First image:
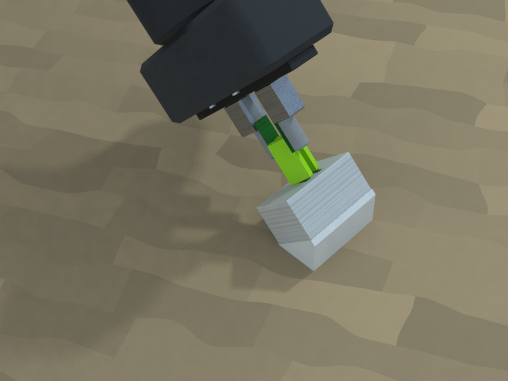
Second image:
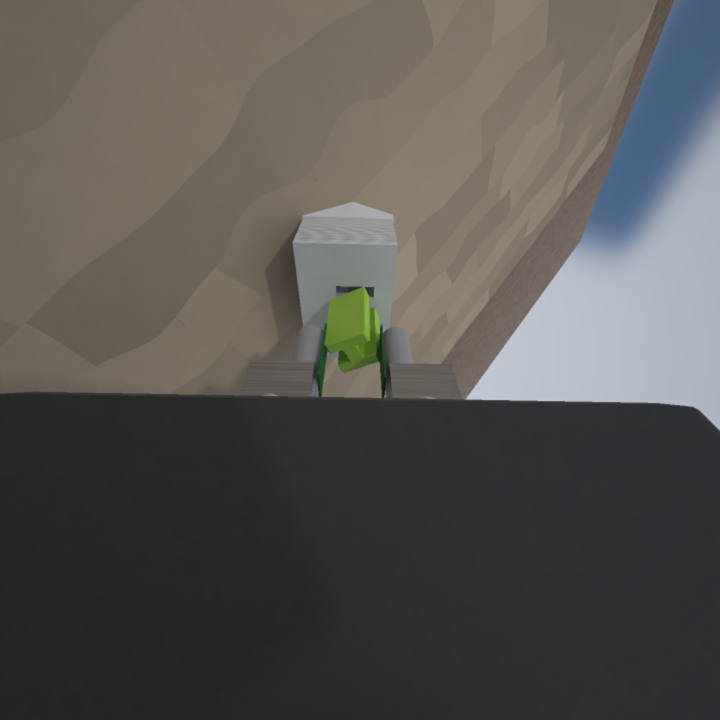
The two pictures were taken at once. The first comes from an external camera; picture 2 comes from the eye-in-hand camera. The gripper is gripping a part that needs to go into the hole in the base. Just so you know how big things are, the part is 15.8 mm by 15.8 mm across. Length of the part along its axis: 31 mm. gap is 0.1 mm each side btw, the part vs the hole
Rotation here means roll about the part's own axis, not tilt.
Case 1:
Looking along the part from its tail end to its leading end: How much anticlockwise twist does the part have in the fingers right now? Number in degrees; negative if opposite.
+26
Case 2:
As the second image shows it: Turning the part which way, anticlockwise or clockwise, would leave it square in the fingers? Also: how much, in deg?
clockwise, 26°
